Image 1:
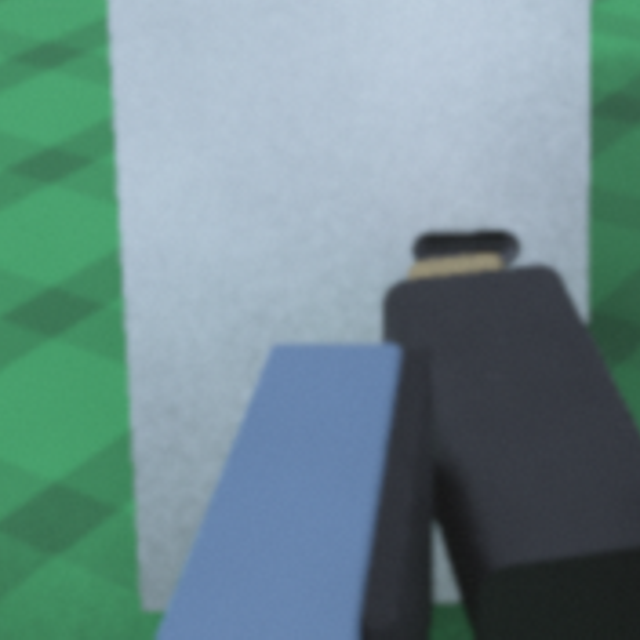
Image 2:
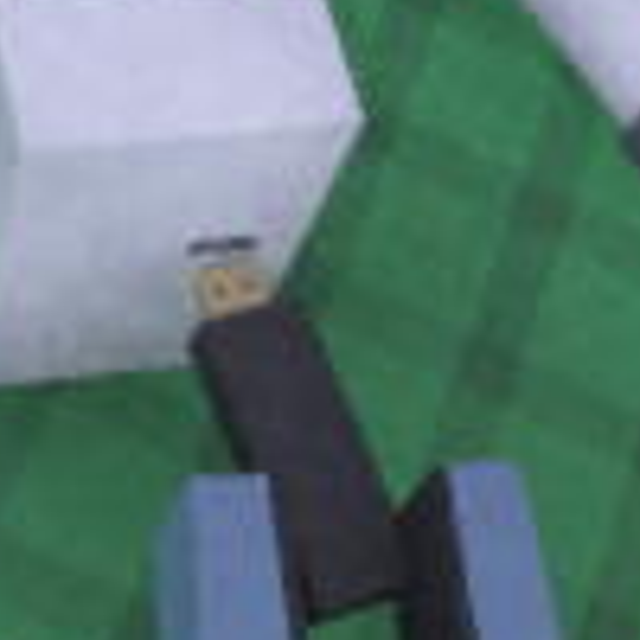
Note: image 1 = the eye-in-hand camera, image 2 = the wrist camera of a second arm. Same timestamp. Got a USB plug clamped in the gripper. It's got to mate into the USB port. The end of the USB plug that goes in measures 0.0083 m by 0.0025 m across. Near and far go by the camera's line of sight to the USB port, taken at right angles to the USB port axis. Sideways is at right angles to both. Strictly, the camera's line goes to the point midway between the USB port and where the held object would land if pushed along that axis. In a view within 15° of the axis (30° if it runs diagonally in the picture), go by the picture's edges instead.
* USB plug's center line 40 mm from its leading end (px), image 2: x=349, y=572
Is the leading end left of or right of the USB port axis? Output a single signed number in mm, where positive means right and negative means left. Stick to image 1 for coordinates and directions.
-1.0
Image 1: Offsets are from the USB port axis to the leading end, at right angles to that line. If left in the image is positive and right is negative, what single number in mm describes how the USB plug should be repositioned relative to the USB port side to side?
-1.0 mm
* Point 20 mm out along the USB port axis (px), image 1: x=473, y=375
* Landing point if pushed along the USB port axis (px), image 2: x=215, y=247
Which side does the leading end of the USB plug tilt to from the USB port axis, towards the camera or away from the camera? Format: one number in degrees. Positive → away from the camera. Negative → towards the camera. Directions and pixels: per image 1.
0
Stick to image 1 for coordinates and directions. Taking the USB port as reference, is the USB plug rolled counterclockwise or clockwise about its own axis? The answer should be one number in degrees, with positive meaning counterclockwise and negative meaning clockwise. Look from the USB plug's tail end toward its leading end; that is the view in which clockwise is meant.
0
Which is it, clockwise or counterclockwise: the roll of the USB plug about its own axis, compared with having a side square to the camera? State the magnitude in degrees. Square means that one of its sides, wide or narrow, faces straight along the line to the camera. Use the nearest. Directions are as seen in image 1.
Clockwise, 19 deg
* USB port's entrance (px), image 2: x=223, y=245
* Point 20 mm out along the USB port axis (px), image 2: x=261, y=396
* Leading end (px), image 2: x=220, y=269
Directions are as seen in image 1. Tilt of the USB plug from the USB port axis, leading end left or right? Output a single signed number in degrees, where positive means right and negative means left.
-10
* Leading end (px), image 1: x=455, y=270
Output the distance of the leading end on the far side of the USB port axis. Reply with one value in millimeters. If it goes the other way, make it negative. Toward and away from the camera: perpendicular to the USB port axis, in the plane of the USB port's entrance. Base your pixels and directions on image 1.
0.3
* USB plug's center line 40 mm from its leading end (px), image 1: x=575, y=565
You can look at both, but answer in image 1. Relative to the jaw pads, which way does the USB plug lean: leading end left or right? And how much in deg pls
Left, 14 deg
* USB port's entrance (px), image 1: x=466, y=248
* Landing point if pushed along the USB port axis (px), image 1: x=454, y=252
